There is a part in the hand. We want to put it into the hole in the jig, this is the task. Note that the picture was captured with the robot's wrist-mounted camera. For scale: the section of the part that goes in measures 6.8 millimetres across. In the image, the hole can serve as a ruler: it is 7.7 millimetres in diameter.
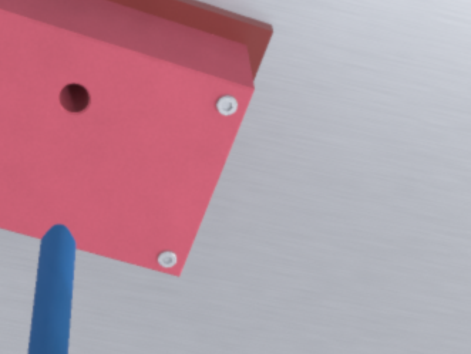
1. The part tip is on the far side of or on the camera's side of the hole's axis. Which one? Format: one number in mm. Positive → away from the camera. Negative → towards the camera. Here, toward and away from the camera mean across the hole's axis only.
-7.0

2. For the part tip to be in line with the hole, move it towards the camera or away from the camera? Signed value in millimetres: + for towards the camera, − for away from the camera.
-7.0

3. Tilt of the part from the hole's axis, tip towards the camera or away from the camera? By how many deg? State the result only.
towards, 3°

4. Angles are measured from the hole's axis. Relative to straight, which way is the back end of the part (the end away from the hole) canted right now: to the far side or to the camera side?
Far side

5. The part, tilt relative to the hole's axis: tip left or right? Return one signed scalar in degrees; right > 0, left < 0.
0

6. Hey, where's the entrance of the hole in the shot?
(74, 98)

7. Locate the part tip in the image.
(59, 232)

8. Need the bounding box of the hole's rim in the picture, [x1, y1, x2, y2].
[59, 84, 89, 113]

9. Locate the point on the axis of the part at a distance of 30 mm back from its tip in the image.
(50, 328)

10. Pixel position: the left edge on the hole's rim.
(59, 96)

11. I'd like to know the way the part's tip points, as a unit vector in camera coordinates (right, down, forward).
[0.00, -0.70, 0.72]

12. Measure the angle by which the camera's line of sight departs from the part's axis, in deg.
33°

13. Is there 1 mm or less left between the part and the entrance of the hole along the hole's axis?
no

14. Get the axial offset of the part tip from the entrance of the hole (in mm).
77.1 mm

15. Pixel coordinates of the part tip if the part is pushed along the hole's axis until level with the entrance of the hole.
(76, 72)

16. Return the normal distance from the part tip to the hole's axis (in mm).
7.0 mm
